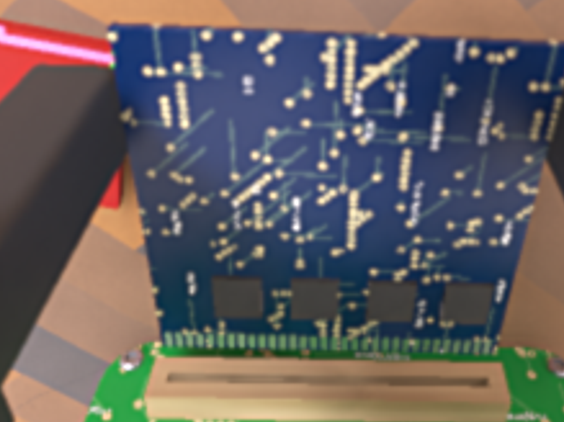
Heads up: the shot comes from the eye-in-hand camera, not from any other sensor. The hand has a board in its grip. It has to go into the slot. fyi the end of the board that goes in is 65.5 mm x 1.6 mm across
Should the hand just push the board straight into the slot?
Yes. It's lined up and straight, so guide it straight in.
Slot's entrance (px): (329, 379)
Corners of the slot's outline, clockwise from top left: (171, 371), (485, 377), (487, 386), (168, 381)
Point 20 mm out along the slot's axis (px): (331, 312)
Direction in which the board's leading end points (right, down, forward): [-0.05, 0.85, 0.52]
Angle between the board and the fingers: 90°
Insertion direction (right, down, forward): [-0.04, 0.85, 0.52]
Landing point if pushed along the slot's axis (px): (329, 378)
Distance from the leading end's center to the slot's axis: 0.0002 m
